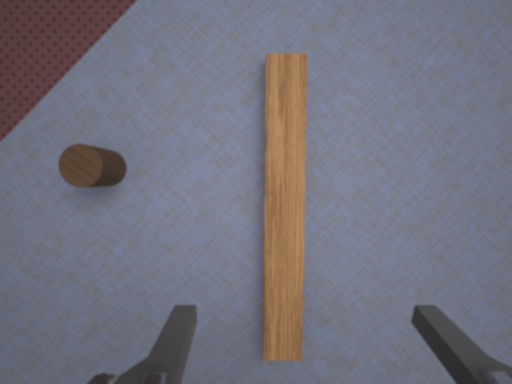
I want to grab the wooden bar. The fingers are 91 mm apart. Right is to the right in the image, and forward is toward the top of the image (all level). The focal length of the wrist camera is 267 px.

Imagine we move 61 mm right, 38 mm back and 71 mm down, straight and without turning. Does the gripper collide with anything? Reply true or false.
false

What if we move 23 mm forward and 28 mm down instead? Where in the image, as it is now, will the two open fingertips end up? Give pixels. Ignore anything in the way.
(207, 243) and (381, 244)

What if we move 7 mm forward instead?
(196, 297) and (413, 298)

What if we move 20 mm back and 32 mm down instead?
(209, 320) and (376, 320)

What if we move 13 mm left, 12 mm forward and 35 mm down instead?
(185, 261) and (351, 261)

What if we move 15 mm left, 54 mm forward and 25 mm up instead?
(133, 185) and (417, 187)

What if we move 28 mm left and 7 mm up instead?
(120, 323) and (351, 323)

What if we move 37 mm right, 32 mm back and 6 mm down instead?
(282, 377) and (484, 377)
